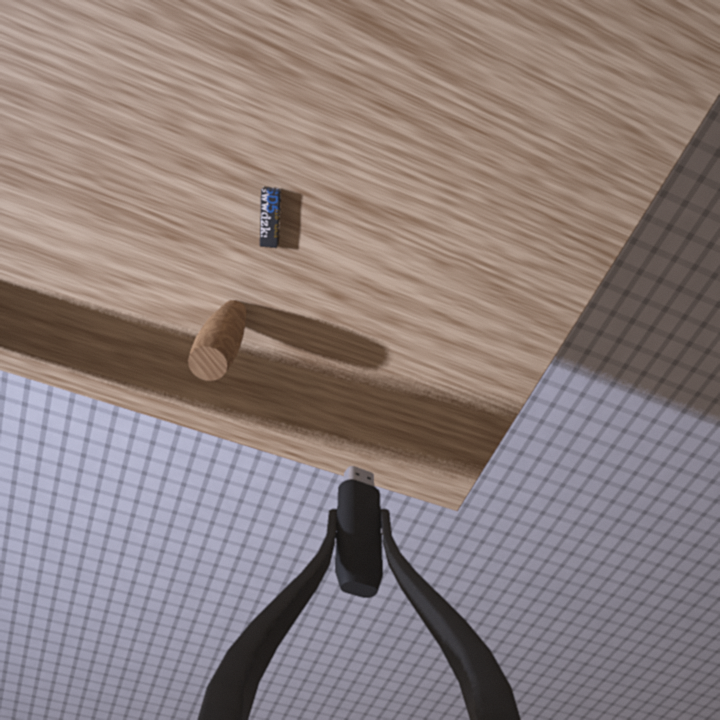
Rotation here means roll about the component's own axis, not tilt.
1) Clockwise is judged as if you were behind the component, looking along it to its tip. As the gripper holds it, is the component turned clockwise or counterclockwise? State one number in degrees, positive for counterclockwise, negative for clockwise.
-28
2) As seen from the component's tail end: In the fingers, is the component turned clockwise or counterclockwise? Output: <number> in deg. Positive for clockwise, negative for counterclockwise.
28
